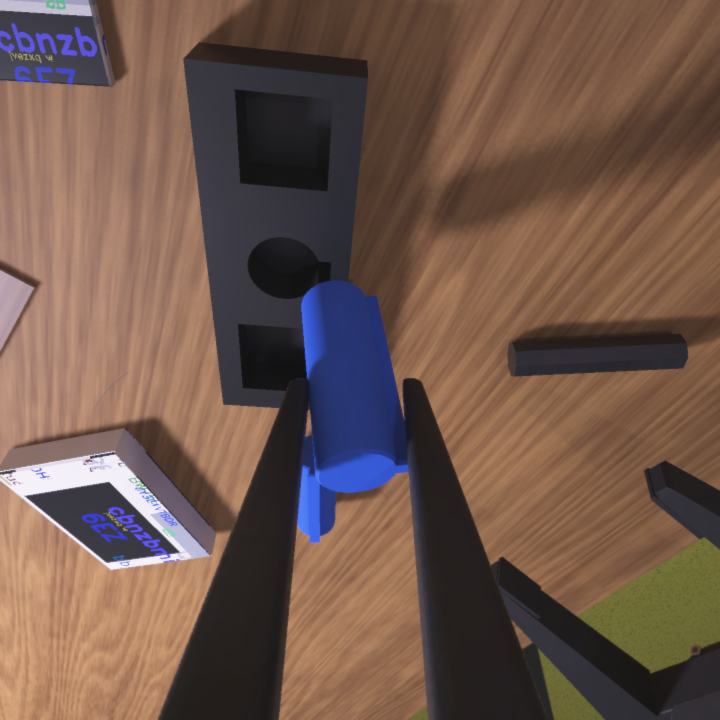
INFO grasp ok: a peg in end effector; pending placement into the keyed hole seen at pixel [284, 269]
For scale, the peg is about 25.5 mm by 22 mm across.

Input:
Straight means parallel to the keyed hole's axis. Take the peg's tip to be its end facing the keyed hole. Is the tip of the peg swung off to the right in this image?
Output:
No.
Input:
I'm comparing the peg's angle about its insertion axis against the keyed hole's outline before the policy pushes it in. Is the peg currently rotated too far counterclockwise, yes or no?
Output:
Yes.
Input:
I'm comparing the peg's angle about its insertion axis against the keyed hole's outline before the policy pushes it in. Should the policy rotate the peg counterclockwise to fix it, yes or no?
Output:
No.
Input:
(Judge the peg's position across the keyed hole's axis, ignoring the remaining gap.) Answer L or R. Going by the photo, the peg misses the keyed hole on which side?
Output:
R
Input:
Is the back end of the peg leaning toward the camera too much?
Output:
No
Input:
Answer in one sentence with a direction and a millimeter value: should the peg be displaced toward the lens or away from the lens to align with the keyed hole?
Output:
It should be displaced 4 mm toward the lens.
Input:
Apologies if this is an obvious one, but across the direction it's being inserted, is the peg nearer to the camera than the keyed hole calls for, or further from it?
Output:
further
